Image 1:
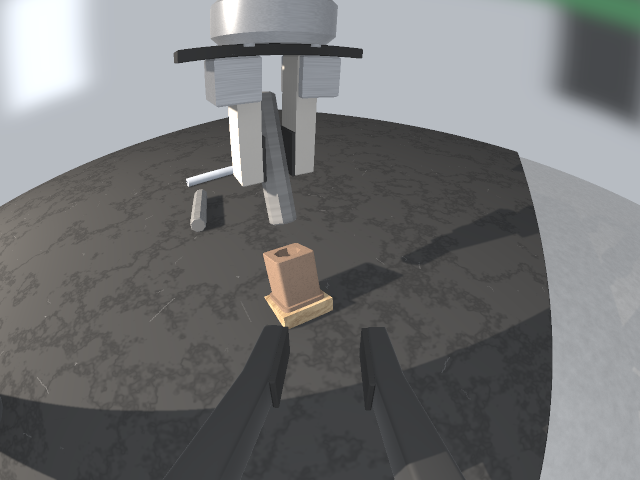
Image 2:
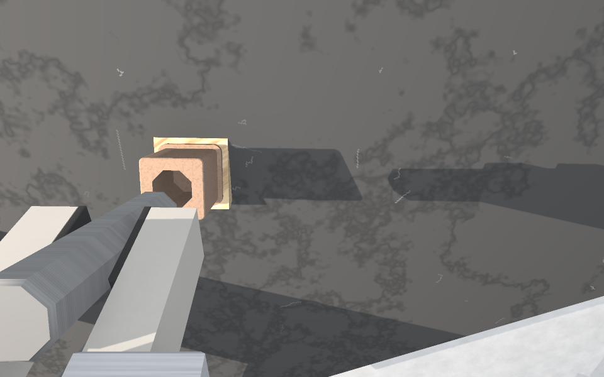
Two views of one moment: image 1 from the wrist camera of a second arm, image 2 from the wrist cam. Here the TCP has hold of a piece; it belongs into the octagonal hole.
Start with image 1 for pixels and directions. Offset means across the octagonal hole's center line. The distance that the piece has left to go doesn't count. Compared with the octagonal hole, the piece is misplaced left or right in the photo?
Right
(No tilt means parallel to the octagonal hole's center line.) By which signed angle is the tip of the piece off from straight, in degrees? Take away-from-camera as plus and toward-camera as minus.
-2°
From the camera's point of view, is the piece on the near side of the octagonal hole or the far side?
The near side.
